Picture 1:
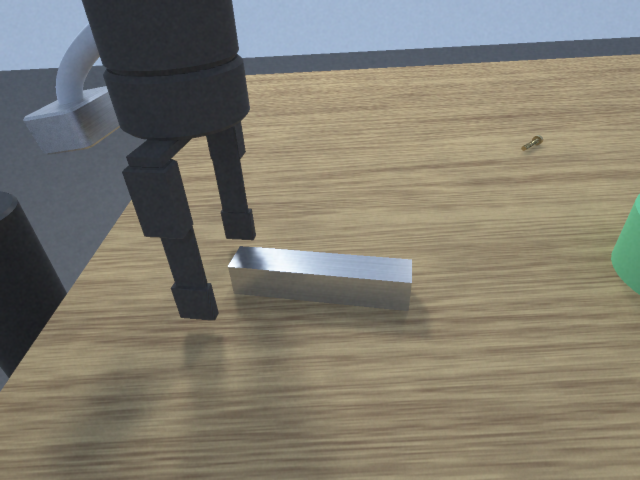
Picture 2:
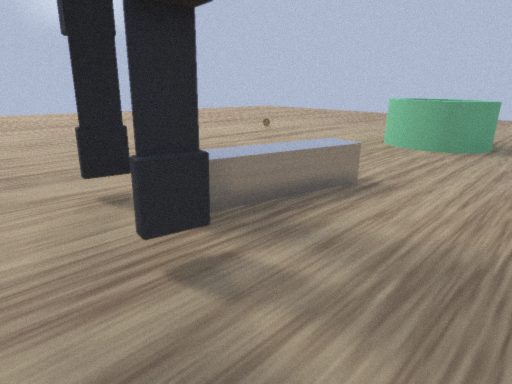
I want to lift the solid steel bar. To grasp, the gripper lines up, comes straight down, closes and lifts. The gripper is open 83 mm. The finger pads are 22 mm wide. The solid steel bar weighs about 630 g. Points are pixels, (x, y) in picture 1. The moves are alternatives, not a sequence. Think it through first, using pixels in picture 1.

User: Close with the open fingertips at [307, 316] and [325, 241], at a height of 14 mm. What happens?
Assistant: Way in: clear.
The fingers overlap it by 11 mm from their tips.
Width at the pads: 25 mm
Once gripped, the pads press on it head-on.
Weight: about 630 g
Center of mass: [320, 277], 2 mm horizontally from the middle of where it's gripped
The pads can hold that.
Answer: It's held firmly, and lifts cleanly.

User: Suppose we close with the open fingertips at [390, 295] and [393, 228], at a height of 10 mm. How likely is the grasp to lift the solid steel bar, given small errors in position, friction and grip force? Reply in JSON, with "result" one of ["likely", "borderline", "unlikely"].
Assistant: Way in: a finger hits the solid steel bar at [410, 280].
Answer: {"result": "unlikely"}

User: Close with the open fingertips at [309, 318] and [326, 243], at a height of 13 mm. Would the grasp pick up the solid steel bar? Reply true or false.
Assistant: Way in: clear.
The fingers overlap it by 13 mm from their tips.
Width at the pads: 25 mm
Once gripped, the pads press on it head-on.
Weight: about 630 g
Center of mass: [320, 277], 1 mm horizontally from the middle of where it's gripped
The pads can hold that.
Answer: true
